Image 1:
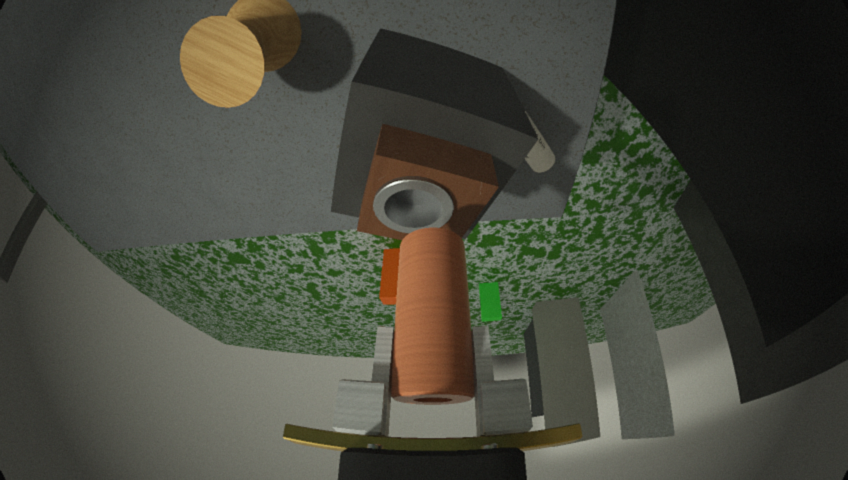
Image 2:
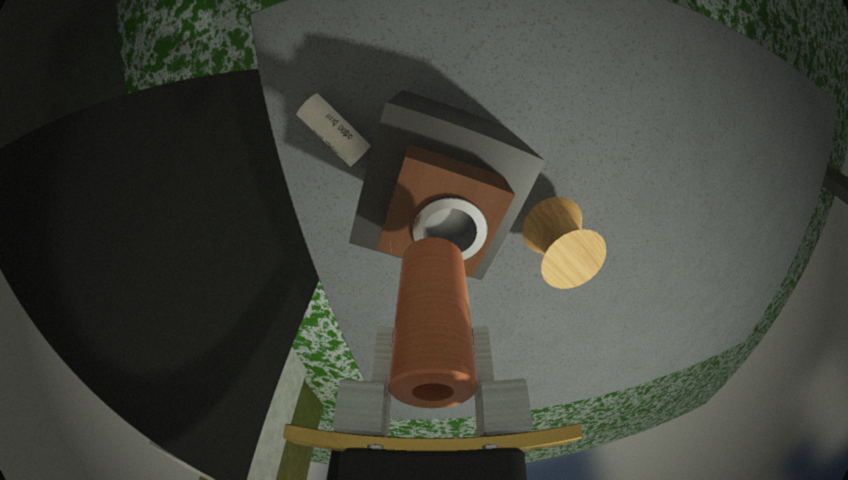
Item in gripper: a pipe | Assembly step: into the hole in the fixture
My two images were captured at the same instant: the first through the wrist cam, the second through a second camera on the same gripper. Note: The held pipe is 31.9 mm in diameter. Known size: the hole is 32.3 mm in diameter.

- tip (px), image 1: [432, 248]
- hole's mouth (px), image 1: [413, 209]
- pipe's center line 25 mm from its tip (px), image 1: [432, 293]
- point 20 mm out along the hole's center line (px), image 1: [411, 239]
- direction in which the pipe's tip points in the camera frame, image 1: [0.01, -0.78, 0.62]
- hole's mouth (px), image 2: [450, 232]
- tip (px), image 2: [432, 262]
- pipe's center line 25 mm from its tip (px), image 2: [432, 297]
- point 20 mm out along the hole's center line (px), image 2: [452, 252]
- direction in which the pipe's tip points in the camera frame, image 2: [0.02, -0.58, 0.81]
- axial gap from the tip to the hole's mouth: 26.9 mm
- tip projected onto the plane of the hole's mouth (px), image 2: [432, 235]
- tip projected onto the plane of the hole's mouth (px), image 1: [432, 207]
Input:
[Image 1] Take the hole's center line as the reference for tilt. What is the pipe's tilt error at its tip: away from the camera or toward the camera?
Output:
The tip is off by 3° away from the camera.
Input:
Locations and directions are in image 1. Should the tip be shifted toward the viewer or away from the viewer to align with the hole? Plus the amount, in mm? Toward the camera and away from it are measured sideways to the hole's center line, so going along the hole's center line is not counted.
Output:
2.0 mm away
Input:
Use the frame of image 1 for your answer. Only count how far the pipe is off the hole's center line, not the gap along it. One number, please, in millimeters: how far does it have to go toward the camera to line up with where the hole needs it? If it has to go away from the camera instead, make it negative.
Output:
-2.0 mm
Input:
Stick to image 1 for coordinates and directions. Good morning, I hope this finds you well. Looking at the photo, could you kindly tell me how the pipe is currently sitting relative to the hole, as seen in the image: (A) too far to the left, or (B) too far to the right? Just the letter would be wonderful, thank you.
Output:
B
